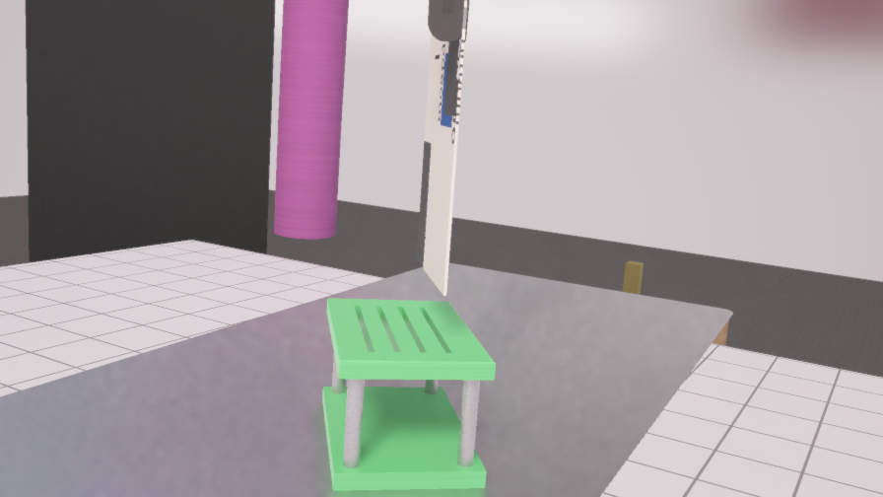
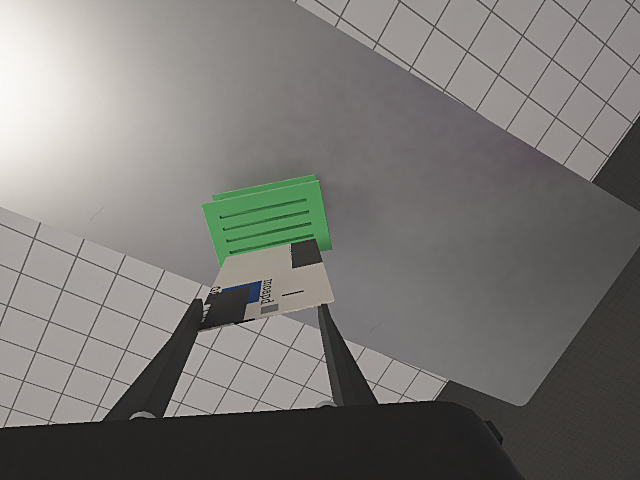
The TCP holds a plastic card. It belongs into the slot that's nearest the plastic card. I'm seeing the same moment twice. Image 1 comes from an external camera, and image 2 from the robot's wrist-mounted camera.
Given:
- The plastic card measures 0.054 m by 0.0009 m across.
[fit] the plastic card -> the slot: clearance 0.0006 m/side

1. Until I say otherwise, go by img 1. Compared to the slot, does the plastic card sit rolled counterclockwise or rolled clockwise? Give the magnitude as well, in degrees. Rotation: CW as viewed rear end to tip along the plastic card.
0°
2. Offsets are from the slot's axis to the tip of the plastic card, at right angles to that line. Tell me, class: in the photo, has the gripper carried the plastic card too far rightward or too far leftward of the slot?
It has carried it too far leftward.
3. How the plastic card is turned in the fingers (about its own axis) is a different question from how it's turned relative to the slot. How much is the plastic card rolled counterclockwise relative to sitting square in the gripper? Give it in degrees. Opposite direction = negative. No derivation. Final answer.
12
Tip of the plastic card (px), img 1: [429, 276]
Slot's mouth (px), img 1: [433, 327]
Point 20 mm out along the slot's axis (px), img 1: [437, 269]
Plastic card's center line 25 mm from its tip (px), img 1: [435, 201]
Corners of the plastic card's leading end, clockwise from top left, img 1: [416, 261], [419, 261], [445, 295], [442, 295]
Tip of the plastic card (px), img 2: [271, 248]
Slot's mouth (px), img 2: [272, 243]
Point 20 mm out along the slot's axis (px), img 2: [271, 253]
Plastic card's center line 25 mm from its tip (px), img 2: [269, 262]
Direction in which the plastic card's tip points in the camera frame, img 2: [-0.12, -0.28, 0.95]
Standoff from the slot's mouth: 17 mm
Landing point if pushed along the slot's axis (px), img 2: [272, 240]
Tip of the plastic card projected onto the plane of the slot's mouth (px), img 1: [426, 327]
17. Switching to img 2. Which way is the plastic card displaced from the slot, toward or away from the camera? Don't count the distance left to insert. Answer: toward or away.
toward
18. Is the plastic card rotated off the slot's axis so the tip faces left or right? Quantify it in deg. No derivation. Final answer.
0°
